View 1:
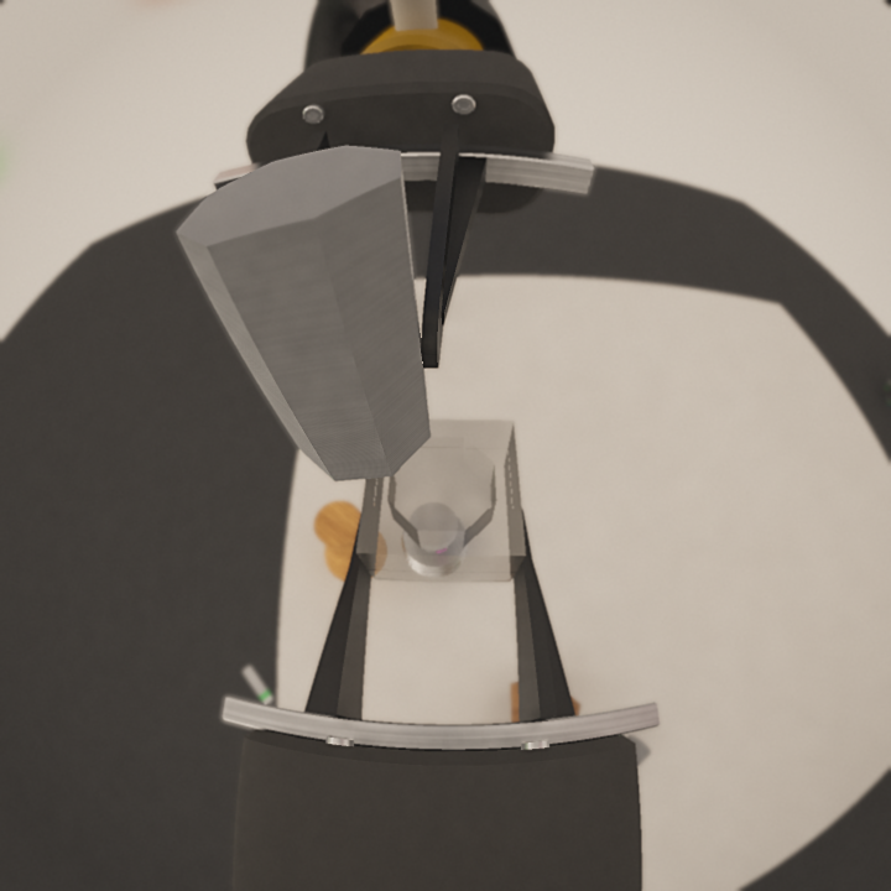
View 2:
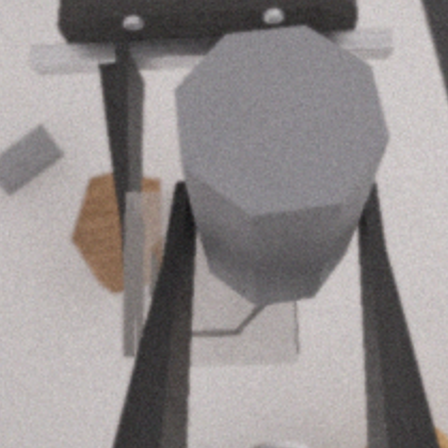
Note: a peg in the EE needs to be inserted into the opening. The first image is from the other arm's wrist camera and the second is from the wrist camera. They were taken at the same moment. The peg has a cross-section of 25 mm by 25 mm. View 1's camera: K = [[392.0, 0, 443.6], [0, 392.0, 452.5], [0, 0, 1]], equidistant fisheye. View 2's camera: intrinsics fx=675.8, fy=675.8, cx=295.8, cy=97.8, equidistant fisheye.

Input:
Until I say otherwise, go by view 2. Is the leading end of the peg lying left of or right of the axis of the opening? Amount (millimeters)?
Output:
right, 14.4 mm
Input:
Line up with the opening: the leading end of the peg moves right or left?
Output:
left
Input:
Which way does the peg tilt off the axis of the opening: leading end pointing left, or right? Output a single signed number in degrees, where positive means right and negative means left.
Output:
-1
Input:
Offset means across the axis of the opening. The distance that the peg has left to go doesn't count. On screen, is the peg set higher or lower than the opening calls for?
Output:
higher
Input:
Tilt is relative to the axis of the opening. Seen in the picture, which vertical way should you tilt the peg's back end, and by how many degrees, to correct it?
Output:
Down, 3°
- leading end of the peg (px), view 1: (364, 420)
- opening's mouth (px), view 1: (442, 480)
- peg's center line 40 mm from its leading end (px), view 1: (301, 230)
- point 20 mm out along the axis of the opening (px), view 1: (440, 431)
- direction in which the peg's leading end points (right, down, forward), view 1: [0.04, 0.50, 0.86]
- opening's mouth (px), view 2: (208, 271)
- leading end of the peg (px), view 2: (274, 236)
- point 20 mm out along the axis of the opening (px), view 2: (197, 248)
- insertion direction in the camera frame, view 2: [-0.02, 0.46, 0.89]
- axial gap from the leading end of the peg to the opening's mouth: 24.2 mm
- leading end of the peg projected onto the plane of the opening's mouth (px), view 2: (275, 266)
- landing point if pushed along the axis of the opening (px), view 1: (382, 482)
